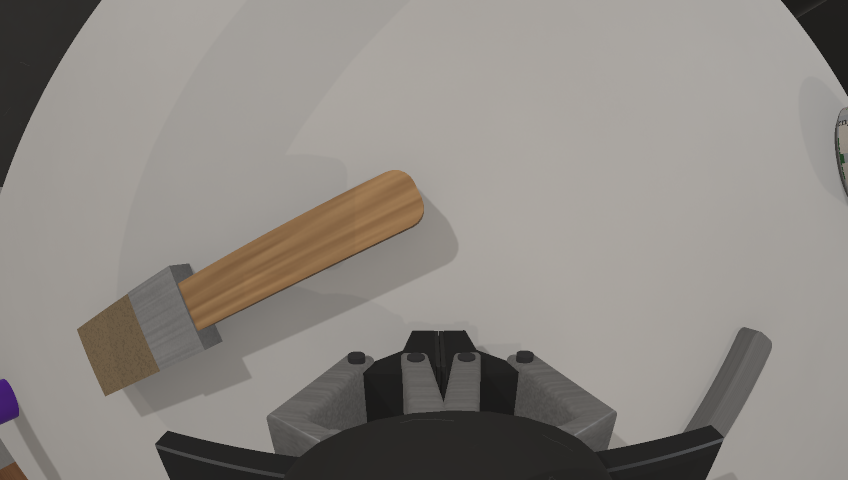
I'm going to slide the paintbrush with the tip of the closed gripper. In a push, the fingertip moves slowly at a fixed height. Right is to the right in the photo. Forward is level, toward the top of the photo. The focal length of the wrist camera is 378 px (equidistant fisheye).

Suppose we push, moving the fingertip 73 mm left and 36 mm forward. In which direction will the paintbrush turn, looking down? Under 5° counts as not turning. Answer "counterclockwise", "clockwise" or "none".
counterclockwise

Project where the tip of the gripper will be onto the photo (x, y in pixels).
(227, 251)
